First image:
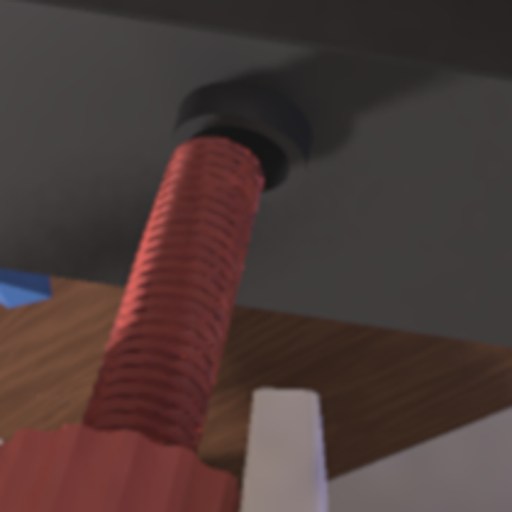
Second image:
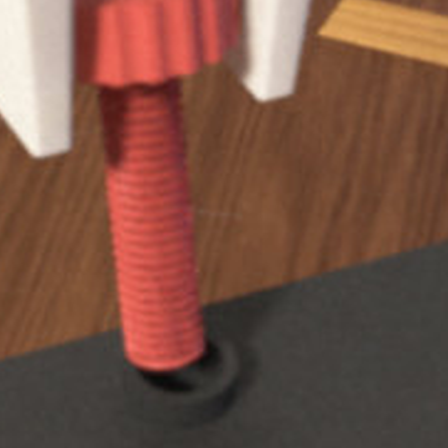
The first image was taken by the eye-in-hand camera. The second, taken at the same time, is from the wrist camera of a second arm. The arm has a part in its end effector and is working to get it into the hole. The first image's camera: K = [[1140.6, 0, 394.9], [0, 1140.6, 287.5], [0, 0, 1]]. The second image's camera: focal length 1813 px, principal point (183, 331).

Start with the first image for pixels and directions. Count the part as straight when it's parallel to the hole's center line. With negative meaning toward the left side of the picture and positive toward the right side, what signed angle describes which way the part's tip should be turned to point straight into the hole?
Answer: -2°

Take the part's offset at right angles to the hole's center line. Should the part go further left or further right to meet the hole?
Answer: right

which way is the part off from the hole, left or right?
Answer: left

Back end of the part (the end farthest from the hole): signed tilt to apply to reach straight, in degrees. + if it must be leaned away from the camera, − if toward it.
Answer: 11°

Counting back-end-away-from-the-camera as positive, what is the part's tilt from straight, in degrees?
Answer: -11 degrees
